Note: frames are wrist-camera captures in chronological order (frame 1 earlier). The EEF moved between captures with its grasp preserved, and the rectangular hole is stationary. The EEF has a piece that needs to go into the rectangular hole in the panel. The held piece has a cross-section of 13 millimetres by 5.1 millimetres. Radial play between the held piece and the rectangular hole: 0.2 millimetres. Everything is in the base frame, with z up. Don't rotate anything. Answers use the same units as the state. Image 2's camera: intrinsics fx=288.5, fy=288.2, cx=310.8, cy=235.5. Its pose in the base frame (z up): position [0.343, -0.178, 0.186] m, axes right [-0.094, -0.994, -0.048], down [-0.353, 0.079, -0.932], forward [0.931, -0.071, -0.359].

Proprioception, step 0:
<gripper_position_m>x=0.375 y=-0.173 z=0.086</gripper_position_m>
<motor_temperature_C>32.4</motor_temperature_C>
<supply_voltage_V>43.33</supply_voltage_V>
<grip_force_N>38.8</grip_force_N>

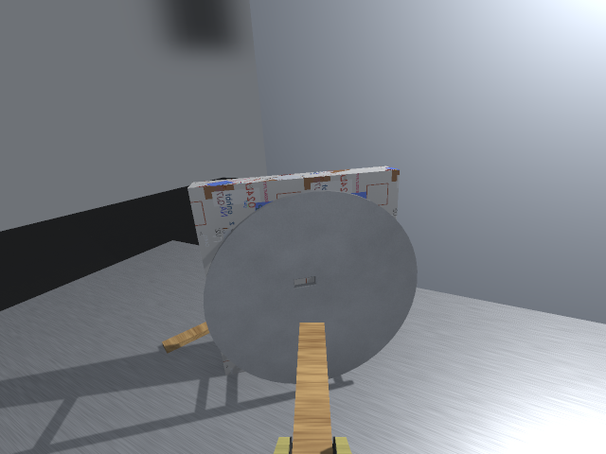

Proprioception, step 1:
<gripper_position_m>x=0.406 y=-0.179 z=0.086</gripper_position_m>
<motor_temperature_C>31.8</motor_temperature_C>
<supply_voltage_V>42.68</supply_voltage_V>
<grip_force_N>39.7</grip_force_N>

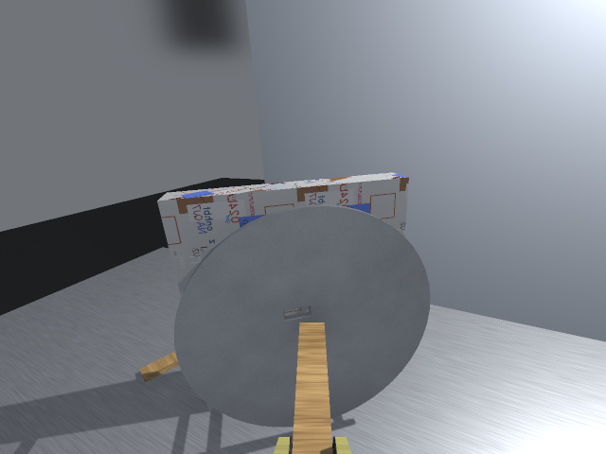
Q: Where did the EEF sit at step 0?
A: x=0.375 y=-0.173 z=0.086
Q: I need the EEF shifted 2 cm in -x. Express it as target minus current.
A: x=-0.020 y=0.000 z=0.000
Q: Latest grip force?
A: 39.7 N
